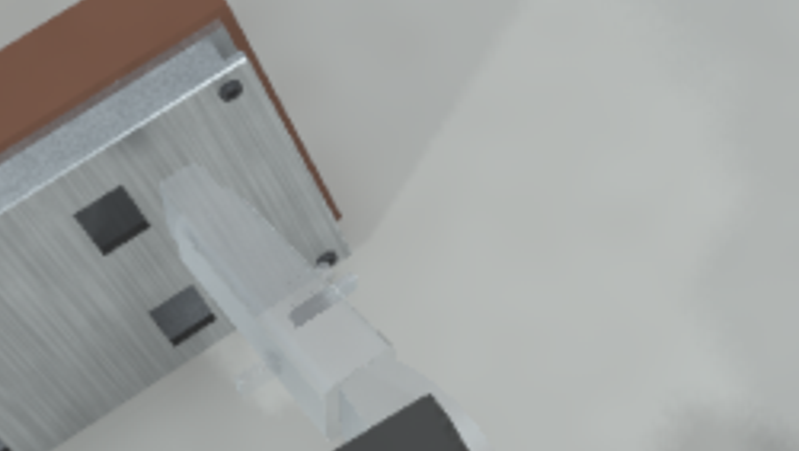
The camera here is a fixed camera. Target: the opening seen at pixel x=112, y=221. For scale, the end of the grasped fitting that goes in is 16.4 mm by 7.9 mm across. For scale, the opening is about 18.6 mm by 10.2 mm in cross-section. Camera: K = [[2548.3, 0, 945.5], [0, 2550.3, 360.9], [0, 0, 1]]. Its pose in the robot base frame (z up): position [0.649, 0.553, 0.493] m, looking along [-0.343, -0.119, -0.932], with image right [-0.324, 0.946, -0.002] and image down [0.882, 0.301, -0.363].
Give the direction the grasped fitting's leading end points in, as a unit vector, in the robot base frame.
[-0.47, -0.88, 0.03]
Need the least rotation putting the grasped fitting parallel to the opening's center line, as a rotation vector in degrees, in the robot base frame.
[1, -1, -6]
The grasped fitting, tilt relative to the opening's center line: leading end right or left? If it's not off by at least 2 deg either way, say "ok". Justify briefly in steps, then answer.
Leading end at (179, 193)
50 mm back along its center line: (354, 386)
If it were straight, that would be at (327, 402)
The difference has a component of 30.8 px right
At about 5.85 px/mm, that's 30.8 / 5.85 = 5.3 mm
Its tail end leans asin(5.3 / 50) = 6° that way, so its leading end points left
Answer: Left
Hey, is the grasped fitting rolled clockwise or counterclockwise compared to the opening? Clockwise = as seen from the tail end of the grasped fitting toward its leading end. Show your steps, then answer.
Across its leading end, its midline runs from (163, 203) to (195, 184)
Matched to the opening, that would run from (164, 205) to (194, 182)
So it's rolled about 13° clockwise
Answer: Clockwise
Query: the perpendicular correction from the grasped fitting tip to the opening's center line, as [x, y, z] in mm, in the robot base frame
[10.3, -6.9, -10.6]
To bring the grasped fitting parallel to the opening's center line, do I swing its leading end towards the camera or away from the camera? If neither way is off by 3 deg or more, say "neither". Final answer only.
neither
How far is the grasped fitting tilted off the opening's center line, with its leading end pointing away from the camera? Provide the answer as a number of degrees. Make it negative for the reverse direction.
-2
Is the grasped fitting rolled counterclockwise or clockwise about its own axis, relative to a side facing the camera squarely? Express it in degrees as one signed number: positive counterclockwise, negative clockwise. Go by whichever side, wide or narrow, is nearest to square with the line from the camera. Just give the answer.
-17
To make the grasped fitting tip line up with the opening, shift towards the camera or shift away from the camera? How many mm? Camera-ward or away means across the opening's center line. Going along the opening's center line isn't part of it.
Away, 10.6 mm
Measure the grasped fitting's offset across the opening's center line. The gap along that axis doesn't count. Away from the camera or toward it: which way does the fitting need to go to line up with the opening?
away
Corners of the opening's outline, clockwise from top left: (72, 215), (121, 184), (151, 226), (104, 256)
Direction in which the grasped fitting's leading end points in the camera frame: [-0.68, -0.69, 0.24]
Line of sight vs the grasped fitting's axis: 62 deg
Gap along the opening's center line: 8.7 mm
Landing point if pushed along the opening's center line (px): (154, 158)
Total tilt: 6 deg
